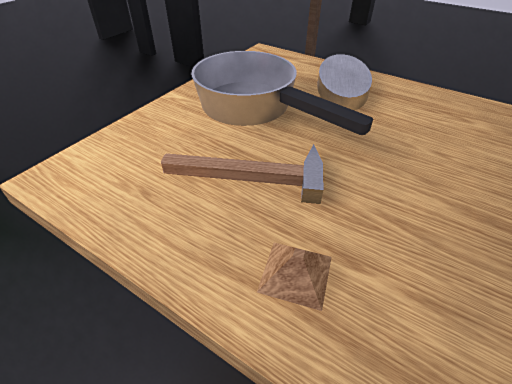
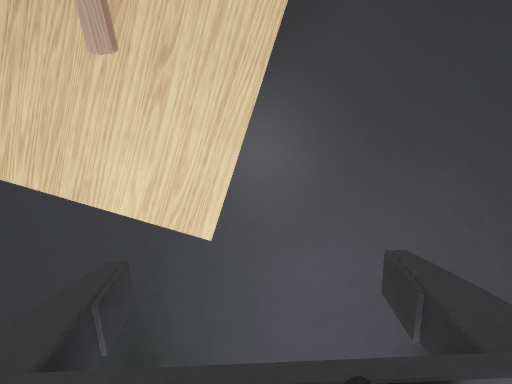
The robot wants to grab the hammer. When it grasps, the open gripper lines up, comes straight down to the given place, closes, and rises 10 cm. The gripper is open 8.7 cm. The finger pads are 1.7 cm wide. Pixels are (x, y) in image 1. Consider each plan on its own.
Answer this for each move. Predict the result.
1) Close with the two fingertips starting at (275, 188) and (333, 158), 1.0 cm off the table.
It's held firmly, and lifts cleanly.
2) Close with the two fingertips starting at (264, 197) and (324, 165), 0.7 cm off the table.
It's held firmly, and lifts cleanly.
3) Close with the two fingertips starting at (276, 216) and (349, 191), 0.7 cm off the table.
It slips out as the fingers close.
